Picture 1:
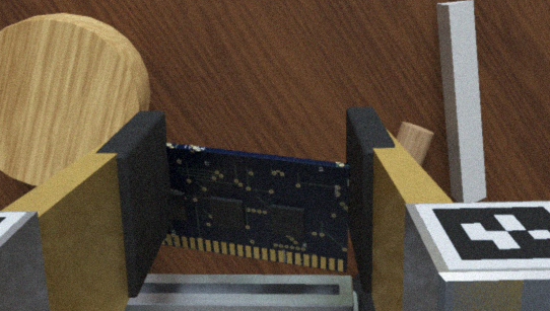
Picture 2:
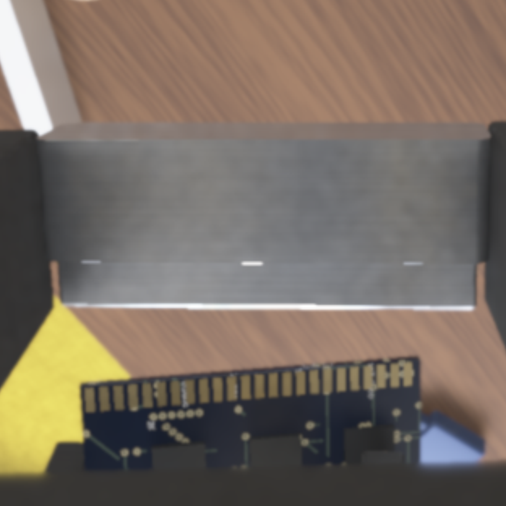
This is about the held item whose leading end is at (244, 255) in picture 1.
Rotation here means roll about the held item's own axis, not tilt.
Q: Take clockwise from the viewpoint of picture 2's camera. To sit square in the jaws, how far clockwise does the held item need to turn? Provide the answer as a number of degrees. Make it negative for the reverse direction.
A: 14
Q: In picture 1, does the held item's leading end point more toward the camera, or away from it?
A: away
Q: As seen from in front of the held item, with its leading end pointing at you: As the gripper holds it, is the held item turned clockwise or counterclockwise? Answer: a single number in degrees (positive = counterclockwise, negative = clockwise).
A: 14
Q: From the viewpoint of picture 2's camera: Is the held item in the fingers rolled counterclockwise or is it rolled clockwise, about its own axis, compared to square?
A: counterclockwise
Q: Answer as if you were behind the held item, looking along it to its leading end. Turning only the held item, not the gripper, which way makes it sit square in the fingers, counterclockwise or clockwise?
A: counterclockwise
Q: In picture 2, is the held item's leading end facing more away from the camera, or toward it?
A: toward
